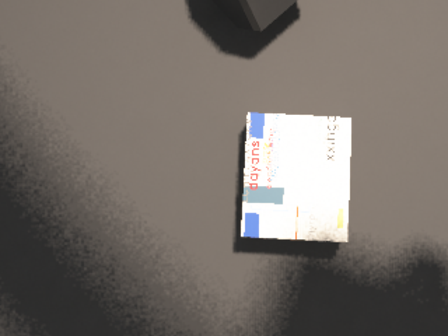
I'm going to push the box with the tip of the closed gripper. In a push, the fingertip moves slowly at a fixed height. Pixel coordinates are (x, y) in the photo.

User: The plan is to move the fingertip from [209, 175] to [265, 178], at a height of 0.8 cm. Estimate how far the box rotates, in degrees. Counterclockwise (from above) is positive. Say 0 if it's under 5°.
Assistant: 0

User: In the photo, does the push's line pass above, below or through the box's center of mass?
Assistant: Through it

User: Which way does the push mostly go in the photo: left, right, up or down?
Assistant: right
